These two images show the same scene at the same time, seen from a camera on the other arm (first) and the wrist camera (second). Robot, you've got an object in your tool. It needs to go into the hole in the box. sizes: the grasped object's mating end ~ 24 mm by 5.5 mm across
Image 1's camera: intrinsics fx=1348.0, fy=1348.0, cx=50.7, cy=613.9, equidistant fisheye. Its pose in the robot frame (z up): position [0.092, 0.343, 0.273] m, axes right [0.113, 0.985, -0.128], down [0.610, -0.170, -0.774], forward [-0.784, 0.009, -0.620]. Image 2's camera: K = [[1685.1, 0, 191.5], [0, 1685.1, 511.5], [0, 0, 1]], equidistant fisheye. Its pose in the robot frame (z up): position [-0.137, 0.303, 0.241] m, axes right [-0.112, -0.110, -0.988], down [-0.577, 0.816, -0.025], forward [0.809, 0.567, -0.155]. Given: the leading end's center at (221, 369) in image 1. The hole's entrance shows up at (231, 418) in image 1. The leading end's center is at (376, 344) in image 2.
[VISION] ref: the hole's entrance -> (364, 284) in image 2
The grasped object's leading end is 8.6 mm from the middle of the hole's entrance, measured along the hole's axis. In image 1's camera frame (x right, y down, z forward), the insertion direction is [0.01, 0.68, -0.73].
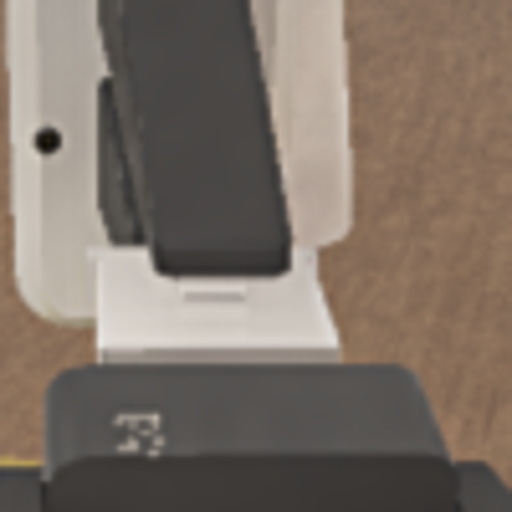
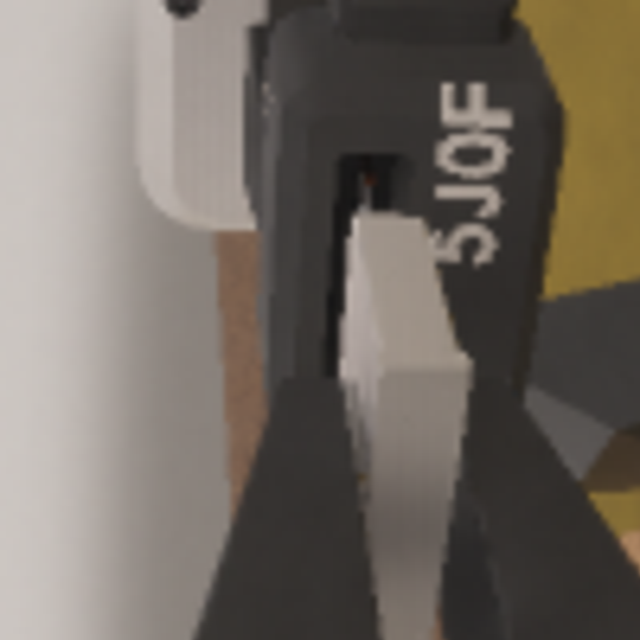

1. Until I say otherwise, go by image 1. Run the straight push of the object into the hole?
Yes. It's lined up and straight, so push it straight in.
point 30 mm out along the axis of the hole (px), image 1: (199, 267)
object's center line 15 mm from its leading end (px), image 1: (205, 295)
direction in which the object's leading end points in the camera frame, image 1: [0.01, 0.68, -0.73]
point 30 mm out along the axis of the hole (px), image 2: (409, 527)
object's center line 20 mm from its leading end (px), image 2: (407, 513)
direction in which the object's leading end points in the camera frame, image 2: [-0.02, -0.66, 0.75]
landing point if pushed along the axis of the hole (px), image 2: (364, 284)
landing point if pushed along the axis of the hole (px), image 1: (231, 418)
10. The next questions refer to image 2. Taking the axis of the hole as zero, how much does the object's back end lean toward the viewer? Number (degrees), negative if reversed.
0
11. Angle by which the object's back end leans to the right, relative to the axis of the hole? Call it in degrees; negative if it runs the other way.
0
